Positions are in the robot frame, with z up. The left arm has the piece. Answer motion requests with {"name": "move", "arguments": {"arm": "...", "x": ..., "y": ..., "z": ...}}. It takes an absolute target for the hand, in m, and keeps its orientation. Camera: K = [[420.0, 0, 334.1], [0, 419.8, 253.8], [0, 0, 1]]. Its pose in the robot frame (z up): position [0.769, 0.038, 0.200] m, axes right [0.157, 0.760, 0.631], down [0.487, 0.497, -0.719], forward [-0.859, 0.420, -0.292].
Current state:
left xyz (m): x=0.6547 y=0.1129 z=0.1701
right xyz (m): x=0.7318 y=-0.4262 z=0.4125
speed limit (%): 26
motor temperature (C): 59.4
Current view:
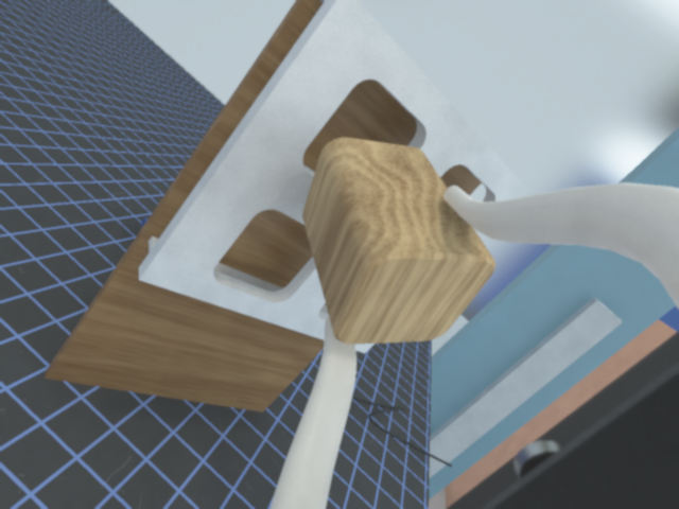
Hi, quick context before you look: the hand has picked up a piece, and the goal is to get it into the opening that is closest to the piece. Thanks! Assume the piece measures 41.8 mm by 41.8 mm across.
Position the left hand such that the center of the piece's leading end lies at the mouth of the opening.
{"name": "move", "arguments": {"arm": "left", "x": 0.6436, "y": 0.1081, "z": 0.1820}}
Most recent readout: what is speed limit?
26%
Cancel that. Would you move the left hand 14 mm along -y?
{"name": "move", "arguments": {"arm": "left", "x": 0.6547, "y": 0.0989, "z": 0.1701}}
